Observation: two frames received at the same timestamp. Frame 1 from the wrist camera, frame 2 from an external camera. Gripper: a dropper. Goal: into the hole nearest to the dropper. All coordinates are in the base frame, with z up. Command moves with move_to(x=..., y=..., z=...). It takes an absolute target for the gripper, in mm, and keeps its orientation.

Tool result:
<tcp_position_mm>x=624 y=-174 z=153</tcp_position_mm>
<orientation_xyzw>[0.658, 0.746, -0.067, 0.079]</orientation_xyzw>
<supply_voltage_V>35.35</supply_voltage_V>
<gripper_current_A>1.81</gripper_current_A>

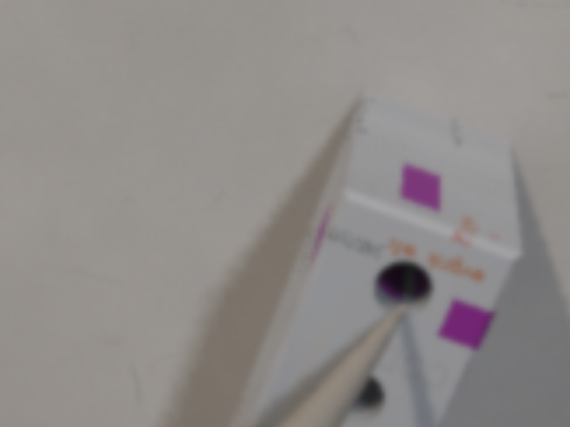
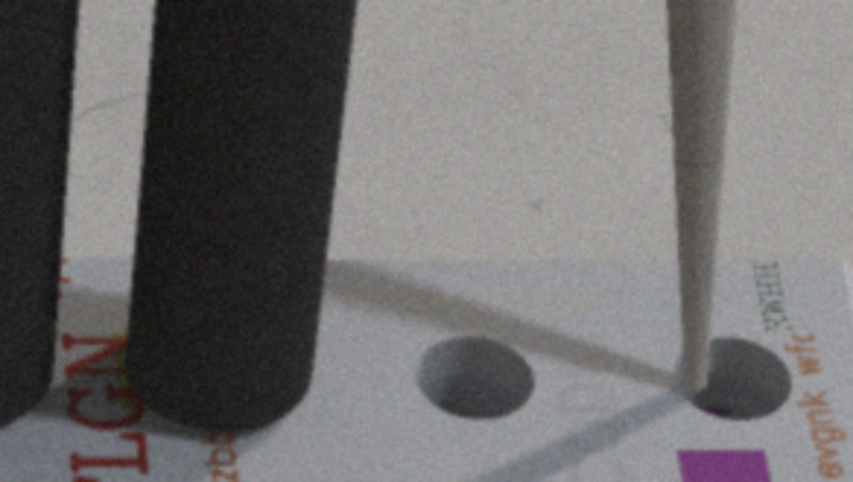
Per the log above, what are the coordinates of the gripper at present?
x=624 y=-174 z=153
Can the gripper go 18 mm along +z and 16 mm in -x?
move_to(x=608, y=-174, z=171)
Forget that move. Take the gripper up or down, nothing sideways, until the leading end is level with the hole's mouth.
move_to(x=624, y=-174, z=153)
